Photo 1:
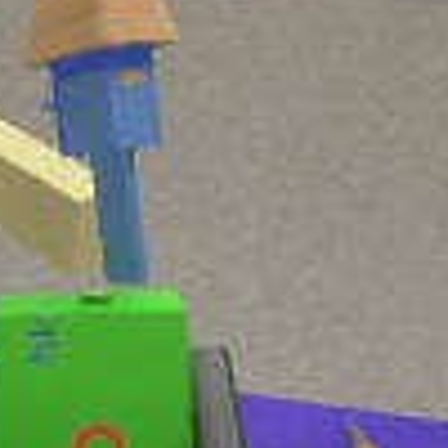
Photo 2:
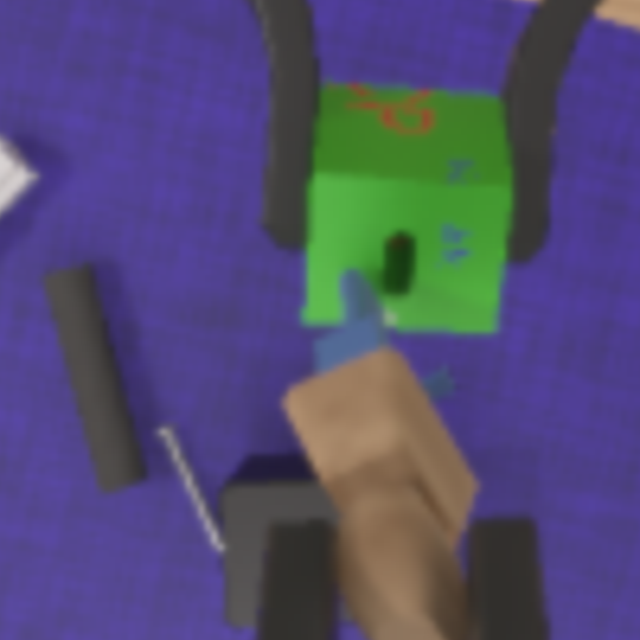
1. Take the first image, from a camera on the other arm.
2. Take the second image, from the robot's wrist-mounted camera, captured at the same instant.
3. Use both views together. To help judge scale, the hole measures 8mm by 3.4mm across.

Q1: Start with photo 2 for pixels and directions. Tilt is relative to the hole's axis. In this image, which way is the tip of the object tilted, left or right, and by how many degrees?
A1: Left, 6 degrees
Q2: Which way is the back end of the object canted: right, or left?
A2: It's canted right.
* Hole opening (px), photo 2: x=399, y=265
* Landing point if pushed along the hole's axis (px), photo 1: x=127, y=295
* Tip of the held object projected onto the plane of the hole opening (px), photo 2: x=361, y=287
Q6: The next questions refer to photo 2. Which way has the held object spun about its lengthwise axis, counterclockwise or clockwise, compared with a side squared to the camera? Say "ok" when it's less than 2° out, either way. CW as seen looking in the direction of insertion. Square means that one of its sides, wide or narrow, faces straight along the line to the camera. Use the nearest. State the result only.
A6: Counterclockwise
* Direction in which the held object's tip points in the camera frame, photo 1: [0.12, 0.99, 0.04]
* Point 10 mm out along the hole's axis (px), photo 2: x=399, y=317
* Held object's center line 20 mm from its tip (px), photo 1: x=105, y=105
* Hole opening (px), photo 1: x=95, y=300
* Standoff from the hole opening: 1 mm
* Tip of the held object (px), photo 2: x=361, y=294
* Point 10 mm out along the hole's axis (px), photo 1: x=92, y=208
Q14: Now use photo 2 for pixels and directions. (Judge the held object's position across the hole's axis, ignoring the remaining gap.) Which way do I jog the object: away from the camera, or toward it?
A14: toward
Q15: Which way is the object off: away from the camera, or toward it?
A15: away
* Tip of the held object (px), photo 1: x=127, y=282
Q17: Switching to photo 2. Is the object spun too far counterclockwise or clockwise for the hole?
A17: Counterclockwise
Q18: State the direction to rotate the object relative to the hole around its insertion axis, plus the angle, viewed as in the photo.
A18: clockwise, 29°
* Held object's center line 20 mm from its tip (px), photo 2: x=378, y=409
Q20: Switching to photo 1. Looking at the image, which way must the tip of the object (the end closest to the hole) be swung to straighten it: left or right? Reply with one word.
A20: left
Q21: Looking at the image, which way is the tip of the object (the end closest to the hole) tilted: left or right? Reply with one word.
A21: right
